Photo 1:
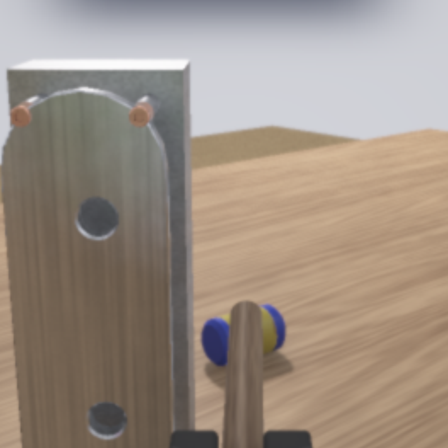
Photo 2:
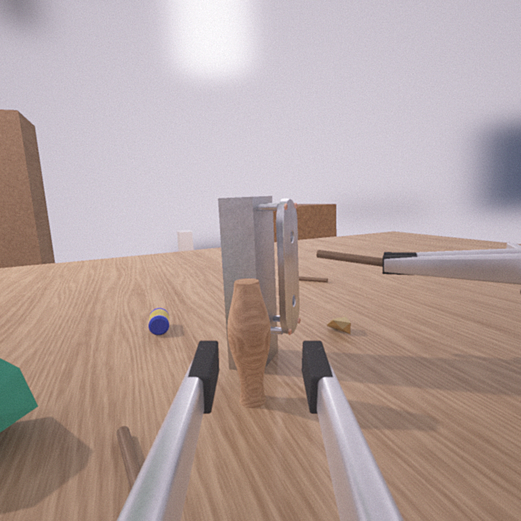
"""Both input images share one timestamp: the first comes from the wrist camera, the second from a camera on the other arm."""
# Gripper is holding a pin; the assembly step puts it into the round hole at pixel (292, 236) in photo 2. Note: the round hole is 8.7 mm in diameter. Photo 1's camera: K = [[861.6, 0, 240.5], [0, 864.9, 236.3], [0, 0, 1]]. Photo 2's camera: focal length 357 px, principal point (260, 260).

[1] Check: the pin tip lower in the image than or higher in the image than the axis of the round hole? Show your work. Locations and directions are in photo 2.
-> Leading end at (317, 253), round hole at (292, 236)
Gap along the axis ≈ 11.3 mm
Pushed straight in, it lands at (303, 253)
Its miss has a component of 16.6 px down in the image
Scale that way ≈ 1.26 px/mm
Offset = 16.6 / 1.26 = 13.2 mm
Answer: lower

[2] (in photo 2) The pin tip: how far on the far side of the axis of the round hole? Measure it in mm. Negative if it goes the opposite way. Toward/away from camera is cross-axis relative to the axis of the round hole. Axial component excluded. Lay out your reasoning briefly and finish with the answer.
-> Photo 2: leading end at (317, 253), round hole at (292, 236)
Photo 1: leading end at (246, 313), round hole at (96, 218)
Let g be the gap along the axis, d the offset away from photo 2's camera, and s the offset downward in photo 2
s ≈ 13.2 mm
In photo 2 it looks 20.7 mm out along the axis: 0.96 g + 0.28 d - 0.01 s = 20.7
In photo 1 it looks 37.6 mm across the axis (right is positive): 0.9 d + 0.43 s = 37.6
Solving: g = 11.4 mm, d = 35.5 mm
Answer: 35.5

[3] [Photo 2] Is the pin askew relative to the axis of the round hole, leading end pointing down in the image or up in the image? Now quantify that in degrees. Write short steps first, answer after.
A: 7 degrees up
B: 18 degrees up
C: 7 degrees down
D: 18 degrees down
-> Leading end at (317, 253)
30 mm back along its center line: (353, 258)
If it were straight, that would be at (354, 254)
The difference has a component of 4.4 px down in the image
At about 1.25 px/mm, that's 4.4 / 1.25 = 3.5 mm
Its tail end leans asin(3.5 / 30) = 7° that way, so its leading end points up in the image
Answer: A

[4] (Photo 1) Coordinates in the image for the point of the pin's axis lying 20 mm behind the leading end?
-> (245, 361)

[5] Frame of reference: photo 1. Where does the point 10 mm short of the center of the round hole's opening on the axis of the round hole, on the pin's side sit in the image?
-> (89, 230)

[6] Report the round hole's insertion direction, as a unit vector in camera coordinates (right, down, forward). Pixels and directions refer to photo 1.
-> [0.00, -0.27, 0.96]

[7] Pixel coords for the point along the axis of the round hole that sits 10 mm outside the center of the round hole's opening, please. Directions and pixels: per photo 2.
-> (305, 236)

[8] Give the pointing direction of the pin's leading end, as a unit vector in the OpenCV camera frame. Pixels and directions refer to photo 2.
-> [-0.92, -0.14, 0.36]

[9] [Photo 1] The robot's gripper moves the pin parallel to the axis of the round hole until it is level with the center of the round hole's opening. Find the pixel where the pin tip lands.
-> (246, 295)

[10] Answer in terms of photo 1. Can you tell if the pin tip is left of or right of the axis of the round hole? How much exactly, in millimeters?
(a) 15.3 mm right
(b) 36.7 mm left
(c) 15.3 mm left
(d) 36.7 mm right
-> d

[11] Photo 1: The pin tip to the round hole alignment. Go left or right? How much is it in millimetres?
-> 36.7 mm left
